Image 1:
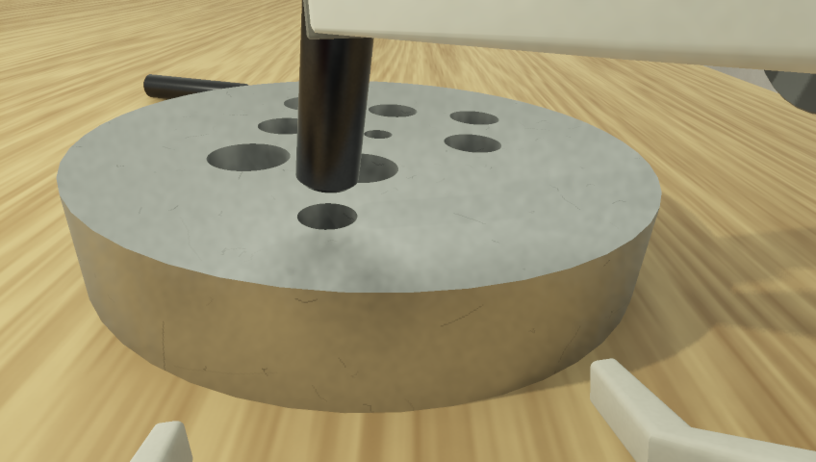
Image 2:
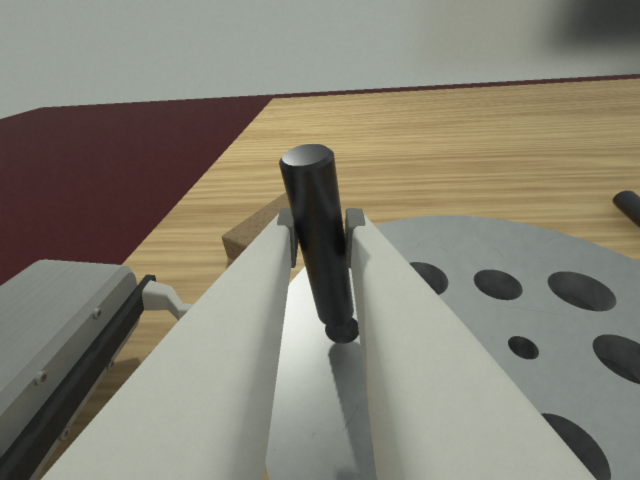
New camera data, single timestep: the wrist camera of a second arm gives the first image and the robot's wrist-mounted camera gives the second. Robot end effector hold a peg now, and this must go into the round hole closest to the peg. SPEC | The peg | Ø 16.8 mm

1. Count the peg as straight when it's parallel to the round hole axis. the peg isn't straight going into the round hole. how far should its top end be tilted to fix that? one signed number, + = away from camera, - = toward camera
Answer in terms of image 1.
+5.1°
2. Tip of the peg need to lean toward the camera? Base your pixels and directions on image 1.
Yes
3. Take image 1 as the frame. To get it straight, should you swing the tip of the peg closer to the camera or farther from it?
closer
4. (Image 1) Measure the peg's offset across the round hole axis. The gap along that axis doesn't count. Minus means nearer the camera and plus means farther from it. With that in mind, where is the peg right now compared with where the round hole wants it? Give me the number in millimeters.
-3 mm
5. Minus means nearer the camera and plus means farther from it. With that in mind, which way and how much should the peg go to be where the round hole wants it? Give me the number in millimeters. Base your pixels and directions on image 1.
+3 mm
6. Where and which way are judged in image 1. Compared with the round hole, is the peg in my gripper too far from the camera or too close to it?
It's too close to the camera.
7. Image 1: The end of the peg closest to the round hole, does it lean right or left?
It leans left.
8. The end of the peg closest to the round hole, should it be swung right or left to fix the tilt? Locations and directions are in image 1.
It should be swung right.
